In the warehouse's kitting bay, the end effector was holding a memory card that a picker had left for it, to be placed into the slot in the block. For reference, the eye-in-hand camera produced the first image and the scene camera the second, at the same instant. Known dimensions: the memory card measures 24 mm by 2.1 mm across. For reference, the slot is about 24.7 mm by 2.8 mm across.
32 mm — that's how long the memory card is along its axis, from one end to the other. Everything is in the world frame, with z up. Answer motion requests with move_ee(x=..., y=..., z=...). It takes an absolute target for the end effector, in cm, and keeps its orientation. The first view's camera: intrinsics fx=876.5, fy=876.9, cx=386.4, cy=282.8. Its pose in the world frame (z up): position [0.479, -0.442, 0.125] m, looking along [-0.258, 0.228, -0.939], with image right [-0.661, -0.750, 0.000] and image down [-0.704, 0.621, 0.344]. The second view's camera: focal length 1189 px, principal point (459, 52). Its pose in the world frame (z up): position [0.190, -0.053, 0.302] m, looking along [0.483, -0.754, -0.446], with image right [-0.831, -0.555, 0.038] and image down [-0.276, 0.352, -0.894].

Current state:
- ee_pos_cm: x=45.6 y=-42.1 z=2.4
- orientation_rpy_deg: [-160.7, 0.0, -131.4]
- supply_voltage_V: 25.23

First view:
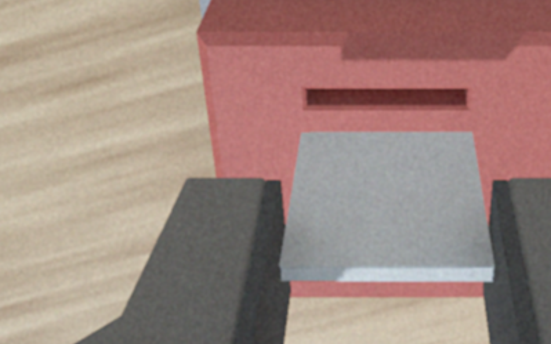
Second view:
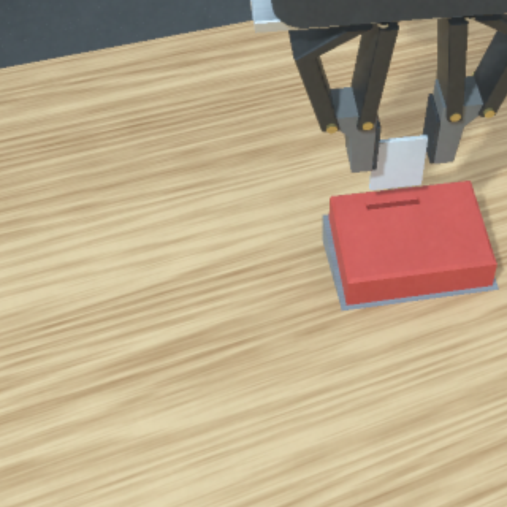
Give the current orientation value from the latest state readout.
[-160.7, 0.0, -131.4]
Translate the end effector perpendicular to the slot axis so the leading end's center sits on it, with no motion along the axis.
move_ee(x=45.6, y=-42.1, z=2.4)
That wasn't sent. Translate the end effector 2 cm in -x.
move_ee(x=43.6, y=-42.1, z=2.4)
